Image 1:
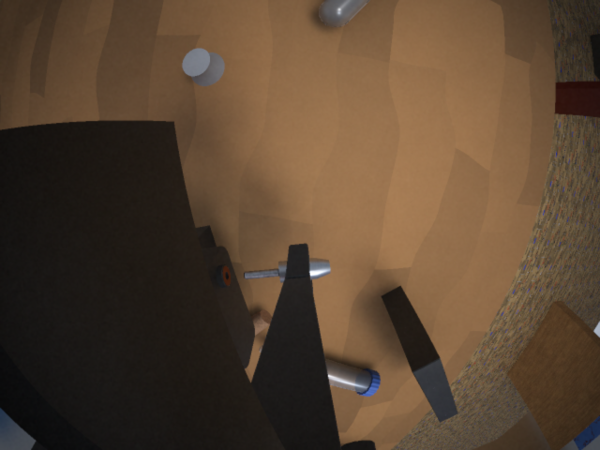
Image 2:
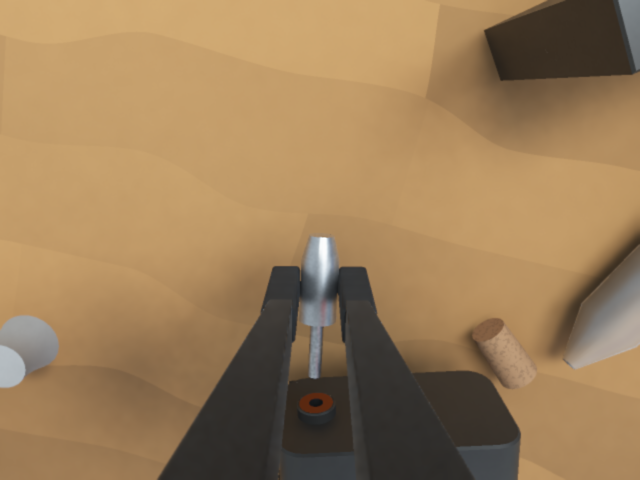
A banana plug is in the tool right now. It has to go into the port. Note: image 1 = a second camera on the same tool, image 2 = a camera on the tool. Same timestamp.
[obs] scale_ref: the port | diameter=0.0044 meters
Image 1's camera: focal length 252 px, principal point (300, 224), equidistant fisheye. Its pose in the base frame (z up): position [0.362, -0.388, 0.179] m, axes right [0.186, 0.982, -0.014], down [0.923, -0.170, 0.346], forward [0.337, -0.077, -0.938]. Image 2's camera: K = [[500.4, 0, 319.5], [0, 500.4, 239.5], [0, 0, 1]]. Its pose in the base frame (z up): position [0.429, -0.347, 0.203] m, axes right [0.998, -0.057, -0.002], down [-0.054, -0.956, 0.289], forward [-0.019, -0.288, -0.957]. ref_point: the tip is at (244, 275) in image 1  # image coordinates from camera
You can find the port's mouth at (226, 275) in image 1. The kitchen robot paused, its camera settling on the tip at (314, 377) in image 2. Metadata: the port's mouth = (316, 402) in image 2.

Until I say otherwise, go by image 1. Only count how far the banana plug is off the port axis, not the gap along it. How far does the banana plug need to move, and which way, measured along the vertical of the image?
1.0 mm toward the top
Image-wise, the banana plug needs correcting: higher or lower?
Higher
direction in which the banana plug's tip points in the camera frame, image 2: [-0.05, 0.98, 0.19]
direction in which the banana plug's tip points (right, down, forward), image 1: [-0.99, 0.10, -0.05]
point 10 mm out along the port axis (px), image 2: (314, 374)
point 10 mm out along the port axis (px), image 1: (244, 273)
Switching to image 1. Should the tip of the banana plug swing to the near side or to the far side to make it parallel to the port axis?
far side
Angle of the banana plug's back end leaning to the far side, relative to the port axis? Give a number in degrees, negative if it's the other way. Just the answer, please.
+8
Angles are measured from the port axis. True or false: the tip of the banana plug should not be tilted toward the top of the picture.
True
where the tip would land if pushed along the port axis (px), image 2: (316, 406)
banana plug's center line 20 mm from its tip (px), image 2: (317, 313)
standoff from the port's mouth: 10.2 mm
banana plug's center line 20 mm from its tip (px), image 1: (283, 271)
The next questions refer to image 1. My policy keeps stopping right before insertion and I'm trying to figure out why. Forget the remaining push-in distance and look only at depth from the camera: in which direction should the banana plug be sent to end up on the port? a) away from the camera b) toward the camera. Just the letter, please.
a
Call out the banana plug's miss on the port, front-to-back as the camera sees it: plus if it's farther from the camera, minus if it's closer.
-1.6 mm
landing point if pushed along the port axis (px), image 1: (225, 277)
